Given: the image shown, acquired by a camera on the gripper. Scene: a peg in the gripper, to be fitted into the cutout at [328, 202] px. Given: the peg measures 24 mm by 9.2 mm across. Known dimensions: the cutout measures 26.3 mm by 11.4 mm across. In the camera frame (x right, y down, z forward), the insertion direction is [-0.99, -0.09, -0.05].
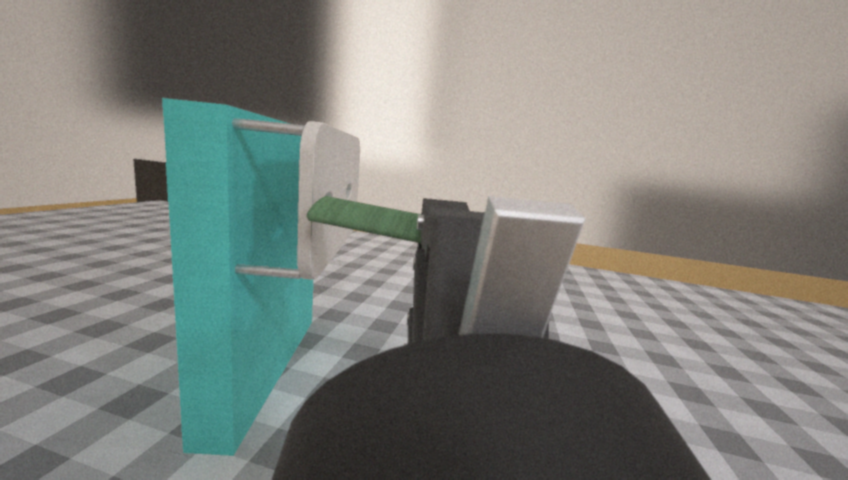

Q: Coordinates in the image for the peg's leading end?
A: (316, 207)
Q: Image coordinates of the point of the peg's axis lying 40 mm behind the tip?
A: (396, 223)
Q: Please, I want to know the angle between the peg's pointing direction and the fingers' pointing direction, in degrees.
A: 78°
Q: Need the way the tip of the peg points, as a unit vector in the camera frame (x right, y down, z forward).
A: [-0.97, -0.19, 0.13]
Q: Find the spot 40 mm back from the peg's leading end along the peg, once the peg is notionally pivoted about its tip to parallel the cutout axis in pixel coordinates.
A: (399, 215)
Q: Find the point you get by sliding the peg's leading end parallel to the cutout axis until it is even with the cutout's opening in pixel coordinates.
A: (312, 207)
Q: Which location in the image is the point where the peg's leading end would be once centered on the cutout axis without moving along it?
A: (332, 203)
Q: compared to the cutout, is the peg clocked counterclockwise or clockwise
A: counterclockwise
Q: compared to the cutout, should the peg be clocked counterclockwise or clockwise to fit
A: clockwise
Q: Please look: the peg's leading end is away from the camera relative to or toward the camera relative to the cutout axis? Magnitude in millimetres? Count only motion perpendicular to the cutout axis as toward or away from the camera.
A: Can't tell exactly from this view: somewhere between 44.0 mm toward and 32.0 mm toward. I'd look again from closer, or from another side.
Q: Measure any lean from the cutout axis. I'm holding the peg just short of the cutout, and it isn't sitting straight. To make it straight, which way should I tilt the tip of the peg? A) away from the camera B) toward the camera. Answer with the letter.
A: B
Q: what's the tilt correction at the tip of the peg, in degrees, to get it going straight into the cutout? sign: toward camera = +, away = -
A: +11°
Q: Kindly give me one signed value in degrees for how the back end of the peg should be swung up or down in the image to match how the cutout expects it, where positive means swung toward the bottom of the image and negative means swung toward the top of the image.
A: -5°
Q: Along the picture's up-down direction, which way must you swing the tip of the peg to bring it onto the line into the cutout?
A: Downward
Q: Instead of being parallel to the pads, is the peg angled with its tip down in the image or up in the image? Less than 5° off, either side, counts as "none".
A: none
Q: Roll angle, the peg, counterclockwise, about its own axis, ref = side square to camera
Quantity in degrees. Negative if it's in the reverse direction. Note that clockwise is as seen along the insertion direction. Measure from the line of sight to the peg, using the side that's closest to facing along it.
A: 27
